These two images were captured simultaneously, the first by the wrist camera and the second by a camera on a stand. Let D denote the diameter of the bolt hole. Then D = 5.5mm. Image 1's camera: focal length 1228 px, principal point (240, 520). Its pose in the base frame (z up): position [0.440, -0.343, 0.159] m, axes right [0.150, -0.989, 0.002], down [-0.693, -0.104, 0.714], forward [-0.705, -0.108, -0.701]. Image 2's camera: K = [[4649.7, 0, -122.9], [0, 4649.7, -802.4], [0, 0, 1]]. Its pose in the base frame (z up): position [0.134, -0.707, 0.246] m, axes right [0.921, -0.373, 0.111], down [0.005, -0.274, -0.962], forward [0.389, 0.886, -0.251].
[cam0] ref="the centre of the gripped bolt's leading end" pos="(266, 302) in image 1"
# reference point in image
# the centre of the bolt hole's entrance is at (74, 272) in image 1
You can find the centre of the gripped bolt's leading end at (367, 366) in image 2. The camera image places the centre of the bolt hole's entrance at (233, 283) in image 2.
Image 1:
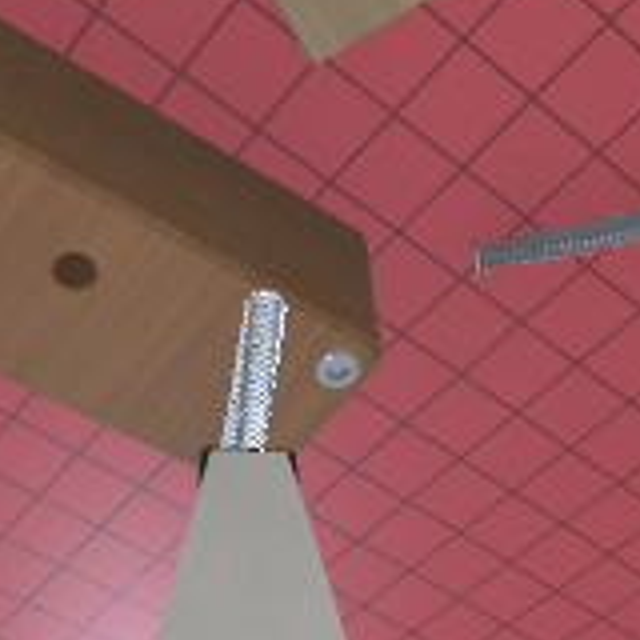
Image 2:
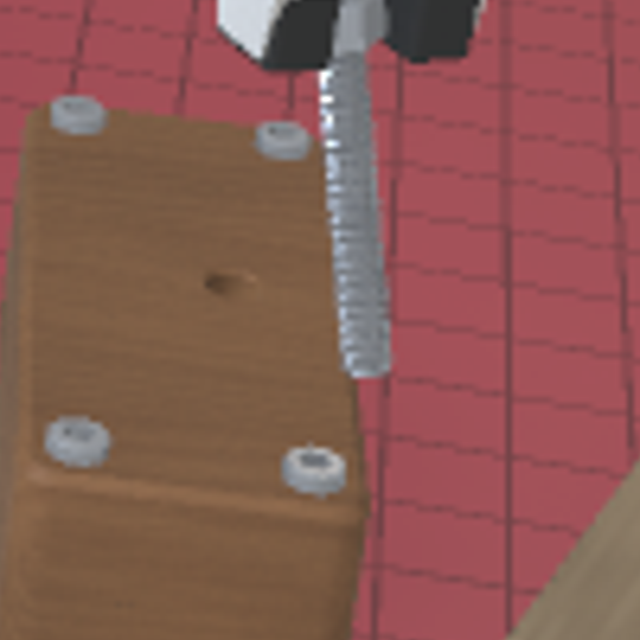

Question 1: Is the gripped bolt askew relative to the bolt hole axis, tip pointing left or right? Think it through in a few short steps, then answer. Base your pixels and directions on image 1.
Tip at (266, 302)
20 mm back along its center line: (246, 425)
If it were straight, that would be at (269, 405)
The difference has a component of 19.9 px left
At about 8.67 px/mm, that's 19.9 / 8.67 = 2.3 mm
Its tail end leans asin(2.3 / 20) = 7° that way, so its tip points right
=> right
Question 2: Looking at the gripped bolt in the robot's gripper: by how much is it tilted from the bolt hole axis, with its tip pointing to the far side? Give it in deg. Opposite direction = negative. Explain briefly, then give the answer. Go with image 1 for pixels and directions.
If it were straight, the gripped bolt would be seen about 35° from end-on
It's seen about 45° from end-on
Its tail end leans 45 - 35 = 10° to the far side, so its tip points to the near side
=> -10
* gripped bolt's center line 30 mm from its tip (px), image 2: (343, 76)
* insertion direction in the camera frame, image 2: [-0.11, 0.96, 0.25]
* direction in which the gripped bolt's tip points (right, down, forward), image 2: [0.10, 0.97, 0.22]
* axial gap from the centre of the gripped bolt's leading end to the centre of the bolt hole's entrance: 3.9 mm
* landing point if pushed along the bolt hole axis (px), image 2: (361, 403)
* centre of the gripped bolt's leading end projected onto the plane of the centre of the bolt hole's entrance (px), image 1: (265, 283)
